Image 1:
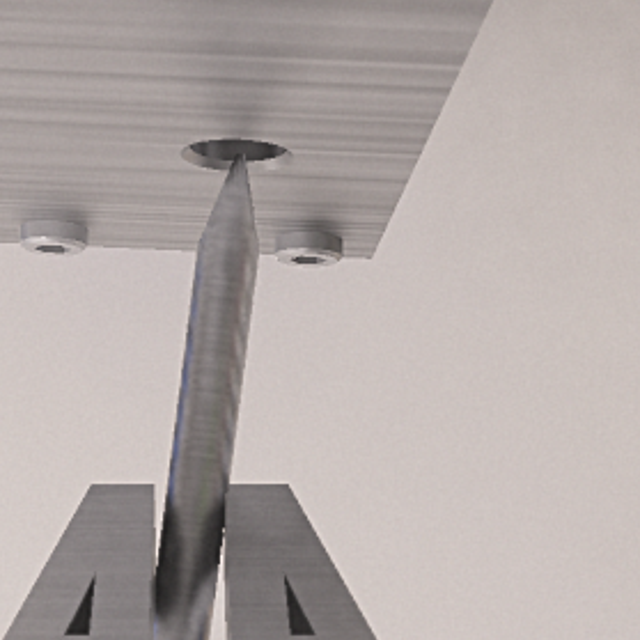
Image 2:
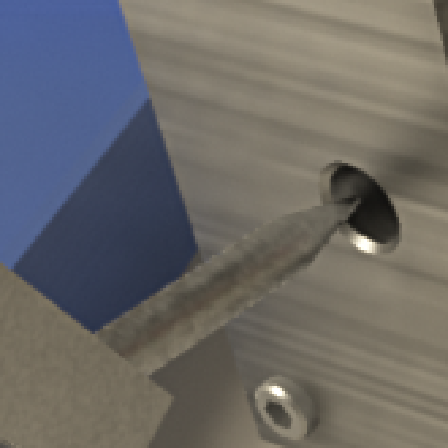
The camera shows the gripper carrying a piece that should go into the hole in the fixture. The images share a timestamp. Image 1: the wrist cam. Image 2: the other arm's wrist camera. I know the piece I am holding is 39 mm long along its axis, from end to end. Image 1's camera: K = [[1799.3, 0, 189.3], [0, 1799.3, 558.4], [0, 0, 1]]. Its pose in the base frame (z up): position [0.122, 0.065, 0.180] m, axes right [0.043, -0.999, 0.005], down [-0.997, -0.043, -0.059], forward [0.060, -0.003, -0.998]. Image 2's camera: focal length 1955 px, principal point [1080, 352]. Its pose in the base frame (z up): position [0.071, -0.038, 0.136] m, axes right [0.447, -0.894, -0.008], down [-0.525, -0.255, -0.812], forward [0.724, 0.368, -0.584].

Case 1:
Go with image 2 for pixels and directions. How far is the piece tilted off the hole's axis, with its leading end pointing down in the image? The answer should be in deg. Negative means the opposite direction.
0
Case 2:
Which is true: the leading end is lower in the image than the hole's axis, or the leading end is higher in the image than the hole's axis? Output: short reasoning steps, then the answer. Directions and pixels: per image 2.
Leading end at [356, 199], hole at [359, 208]
Gap along the axis ≈ 0.2 mm
Pushed straight in, it lands at [358, 198]
Its miss has a component of 9.4 px up in the image
Scale that way ≈ 14.45 px/mm
Offset = 9.4 / 14.45 = 0.7 mm
So: Higher
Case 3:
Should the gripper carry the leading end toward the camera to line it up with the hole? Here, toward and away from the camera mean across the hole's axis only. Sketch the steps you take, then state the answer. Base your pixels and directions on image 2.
Image 2: leading end at [356, 199], hole at [359, 208]
Image 1: leading end at [240, 154], hole at [237, 156]
Let g be the gap along the axis, d the offset away from image 2's camera, and s the offset downward in image 2
s ≈ -0.7 mm
In image 2 it looks -0.2 mm out along the axis: 0.83 g + 0.56 d = -0.2
In image 1 it looks 0.2 mm across the axis (right is positive): -0.82 d + 0.57 s = 0.2
Solving: g = 0.3 mm, d = -0.7 mm
So: No
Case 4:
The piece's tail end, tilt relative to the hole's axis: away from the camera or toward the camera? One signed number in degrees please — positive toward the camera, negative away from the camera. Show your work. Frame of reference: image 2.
If it were straight, the piece would be seen about 56° from end-on
It's seen about 62° from end-on
Its tail end leans 62 - 56 = 6° away from the camera, so its leading end points toward the camera
So: -6
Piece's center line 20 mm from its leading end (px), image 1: [201, 459]
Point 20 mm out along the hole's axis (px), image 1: [224, 458]
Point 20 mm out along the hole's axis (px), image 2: [138, 355]
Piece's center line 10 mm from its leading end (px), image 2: [245, 273]
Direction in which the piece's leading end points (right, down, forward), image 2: [0.52, -0.55, 0.65]
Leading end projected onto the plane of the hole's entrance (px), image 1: [240, 152]
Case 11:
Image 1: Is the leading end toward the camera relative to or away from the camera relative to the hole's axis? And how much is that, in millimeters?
0.9 mm toward
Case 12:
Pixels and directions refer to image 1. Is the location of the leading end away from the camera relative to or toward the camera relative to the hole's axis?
Toward
